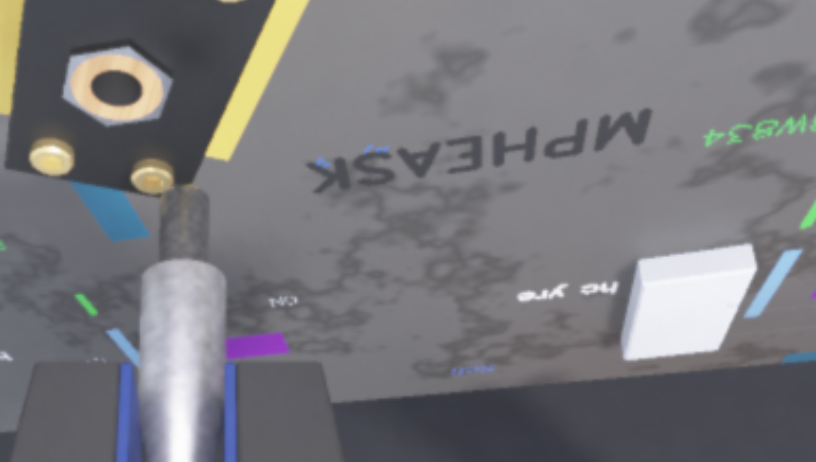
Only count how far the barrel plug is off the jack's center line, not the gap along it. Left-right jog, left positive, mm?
8.0 mm
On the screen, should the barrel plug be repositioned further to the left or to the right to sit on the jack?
It should be repositioned further to the left.
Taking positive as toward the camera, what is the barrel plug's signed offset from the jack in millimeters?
-5.0 mm
